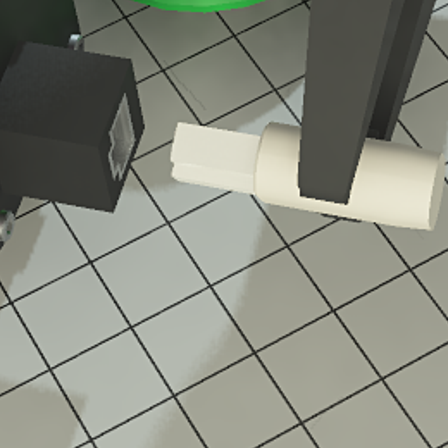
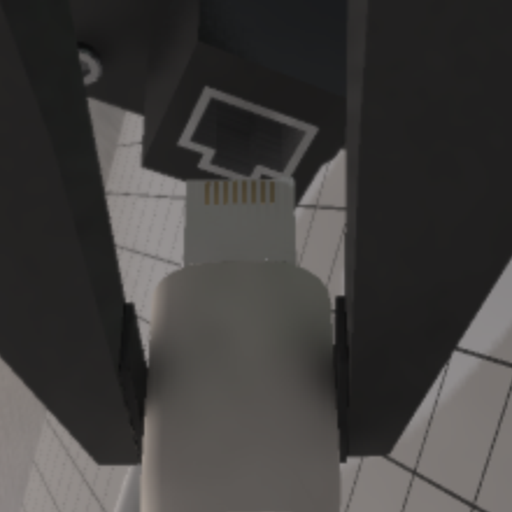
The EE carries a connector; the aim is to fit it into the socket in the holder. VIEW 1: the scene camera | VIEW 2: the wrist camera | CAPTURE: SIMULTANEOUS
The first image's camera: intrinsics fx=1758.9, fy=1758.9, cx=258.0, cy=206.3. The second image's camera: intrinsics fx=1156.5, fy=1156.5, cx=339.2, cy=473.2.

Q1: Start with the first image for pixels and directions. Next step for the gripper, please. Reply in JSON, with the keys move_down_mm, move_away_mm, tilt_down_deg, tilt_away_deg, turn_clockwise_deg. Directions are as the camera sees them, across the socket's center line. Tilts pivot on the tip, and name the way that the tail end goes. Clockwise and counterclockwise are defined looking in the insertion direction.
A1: {"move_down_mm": 0.0, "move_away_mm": 0.7, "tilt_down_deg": 0, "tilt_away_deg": 0, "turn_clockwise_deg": 26}
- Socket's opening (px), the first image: [122, 136]
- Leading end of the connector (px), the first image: [180, 147]
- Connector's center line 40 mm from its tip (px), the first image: [410, 187]
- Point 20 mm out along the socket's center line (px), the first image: [234, 156]
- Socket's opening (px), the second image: [248, 136]
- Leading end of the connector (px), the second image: [241, 200]
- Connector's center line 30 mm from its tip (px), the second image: [241, 418]
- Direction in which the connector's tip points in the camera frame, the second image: [-0.05, -0.83, 0.56]
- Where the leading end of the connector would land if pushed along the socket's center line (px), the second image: [241, 136]
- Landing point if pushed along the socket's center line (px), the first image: [121, 136]
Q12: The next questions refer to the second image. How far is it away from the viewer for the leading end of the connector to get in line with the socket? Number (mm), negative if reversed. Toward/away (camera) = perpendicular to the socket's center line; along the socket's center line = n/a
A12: 0
